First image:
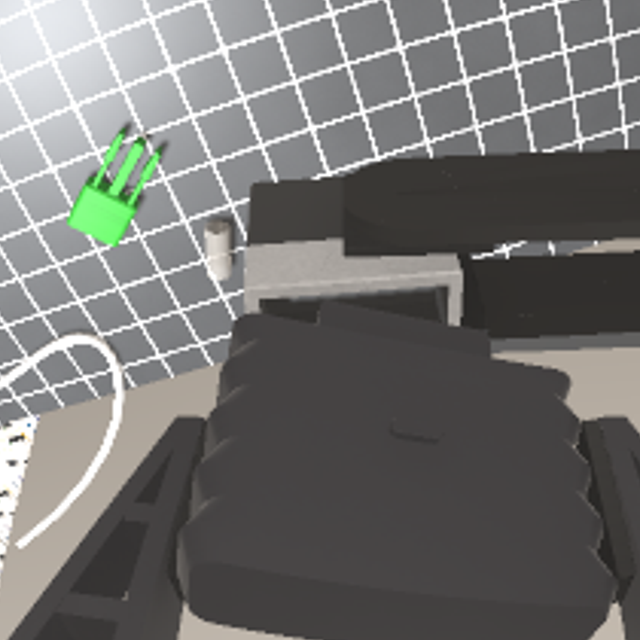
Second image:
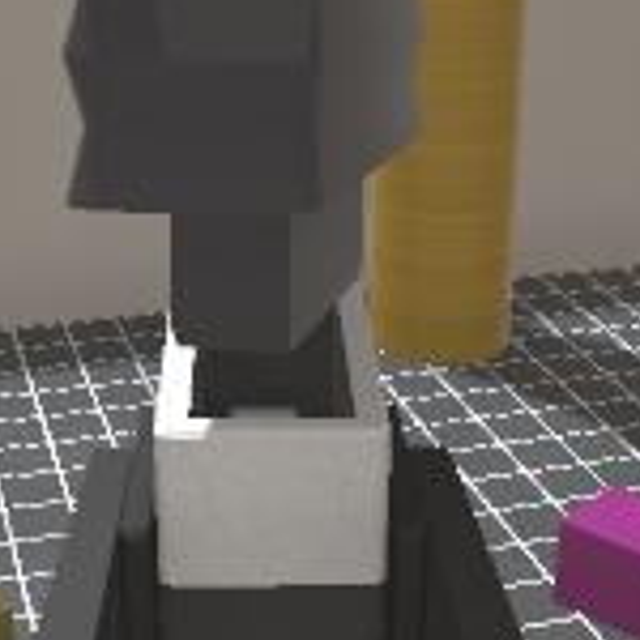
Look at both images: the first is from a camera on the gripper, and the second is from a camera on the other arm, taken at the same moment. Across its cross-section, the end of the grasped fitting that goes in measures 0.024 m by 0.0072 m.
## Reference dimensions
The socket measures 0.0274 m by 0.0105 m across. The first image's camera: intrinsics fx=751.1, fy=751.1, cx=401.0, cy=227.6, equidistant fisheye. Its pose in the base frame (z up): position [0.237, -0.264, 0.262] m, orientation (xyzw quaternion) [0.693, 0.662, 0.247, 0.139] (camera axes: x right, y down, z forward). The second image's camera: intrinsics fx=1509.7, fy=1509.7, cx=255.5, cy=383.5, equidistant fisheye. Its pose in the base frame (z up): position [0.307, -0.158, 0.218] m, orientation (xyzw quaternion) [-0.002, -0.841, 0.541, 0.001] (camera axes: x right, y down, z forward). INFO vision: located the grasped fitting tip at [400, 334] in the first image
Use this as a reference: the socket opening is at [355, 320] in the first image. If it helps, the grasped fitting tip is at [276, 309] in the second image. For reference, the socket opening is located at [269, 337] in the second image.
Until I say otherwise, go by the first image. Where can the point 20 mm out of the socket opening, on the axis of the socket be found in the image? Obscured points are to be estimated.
[369, 419]

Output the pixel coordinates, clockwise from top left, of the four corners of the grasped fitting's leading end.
[325, 299], [484, 330], [469, 365], [316, 336]

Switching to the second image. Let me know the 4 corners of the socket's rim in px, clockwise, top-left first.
[200, 274], [333, 274], [356, 417], [187, 418]

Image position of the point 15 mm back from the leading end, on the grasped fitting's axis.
[276, 82]

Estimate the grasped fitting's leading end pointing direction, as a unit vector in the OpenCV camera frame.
[0.00, 0.96, 0.27]

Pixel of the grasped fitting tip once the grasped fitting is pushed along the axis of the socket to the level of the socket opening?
[276, 370]

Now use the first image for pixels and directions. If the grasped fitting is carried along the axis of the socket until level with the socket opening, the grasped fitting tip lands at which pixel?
[396, 315]

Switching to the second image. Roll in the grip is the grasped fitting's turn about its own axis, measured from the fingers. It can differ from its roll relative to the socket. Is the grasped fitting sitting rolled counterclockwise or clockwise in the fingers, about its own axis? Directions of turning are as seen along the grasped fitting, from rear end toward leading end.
clockwise

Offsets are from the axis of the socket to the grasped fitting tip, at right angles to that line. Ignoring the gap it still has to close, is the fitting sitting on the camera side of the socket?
Yes

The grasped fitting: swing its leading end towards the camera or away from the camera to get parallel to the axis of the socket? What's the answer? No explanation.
away

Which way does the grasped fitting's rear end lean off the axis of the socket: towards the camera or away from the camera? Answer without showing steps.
away

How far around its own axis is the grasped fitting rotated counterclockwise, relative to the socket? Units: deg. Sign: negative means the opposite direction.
-14

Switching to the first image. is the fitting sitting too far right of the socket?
yes

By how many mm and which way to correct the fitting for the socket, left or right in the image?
6.0 mm left
